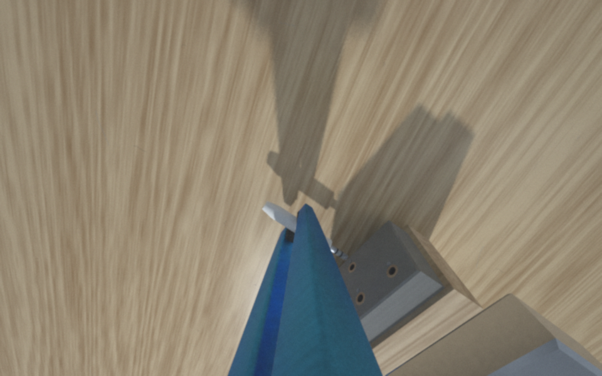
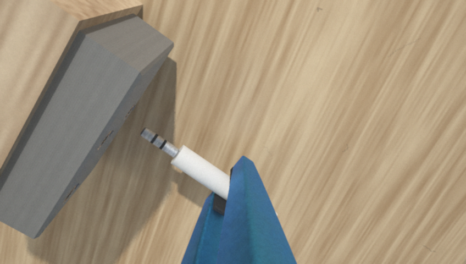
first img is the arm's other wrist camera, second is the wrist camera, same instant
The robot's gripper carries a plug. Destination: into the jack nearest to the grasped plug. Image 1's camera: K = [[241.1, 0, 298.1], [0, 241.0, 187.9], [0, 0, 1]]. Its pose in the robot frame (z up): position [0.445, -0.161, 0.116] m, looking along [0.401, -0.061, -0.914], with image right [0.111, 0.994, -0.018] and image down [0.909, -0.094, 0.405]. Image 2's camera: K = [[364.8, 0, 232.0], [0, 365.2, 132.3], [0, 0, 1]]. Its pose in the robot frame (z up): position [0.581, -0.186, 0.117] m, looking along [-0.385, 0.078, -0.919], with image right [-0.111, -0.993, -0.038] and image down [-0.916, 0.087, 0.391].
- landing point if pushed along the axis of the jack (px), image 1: [355, 263]
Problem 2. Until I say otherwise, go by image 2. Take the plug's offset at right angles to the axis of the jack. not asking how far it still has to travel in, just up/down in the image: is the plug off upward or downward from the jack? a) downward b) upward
a
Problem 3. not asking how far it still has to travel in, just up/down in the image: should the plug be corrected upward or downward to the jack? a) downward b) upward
b
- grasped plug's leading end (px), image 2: [142, 130]
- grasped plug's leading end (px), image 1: [346, 257]
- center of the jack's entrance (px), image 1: [352, 267]
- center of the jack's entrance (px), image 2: [128, 112]
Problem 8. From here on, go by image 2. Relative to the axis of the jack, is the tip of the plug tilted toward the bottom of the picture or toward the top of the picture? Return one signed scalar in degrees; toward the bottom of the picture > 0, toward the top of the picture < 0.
-1
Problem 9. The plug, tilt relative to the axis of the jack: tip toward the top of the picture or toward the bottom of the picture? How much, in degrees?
up, 1°
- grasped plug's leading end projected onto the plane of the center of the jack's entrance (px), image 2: [124, 119]
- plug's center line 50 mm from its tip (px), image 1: [273, 210]
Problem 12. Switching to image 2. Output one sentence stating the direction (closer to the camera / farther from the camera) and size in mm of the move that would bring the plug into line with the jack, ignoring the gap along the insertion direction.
Move it 1.7 mm closer to the camera.
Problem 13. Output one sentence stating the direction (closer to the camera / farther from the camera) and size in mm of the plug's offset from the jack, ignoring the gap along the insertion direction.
The plug is 1.7 mm farther from the camera.
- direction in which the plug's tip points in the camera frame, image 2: [-0.80, -0.57, -0.20]
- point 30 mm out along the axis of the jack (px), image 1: [310, 241]
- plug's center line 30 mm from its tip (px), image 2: [215, 179]
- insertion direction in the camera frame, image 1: [0.81, 0.54, 0.23]
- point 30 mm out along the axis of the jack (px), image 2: [205, 162]
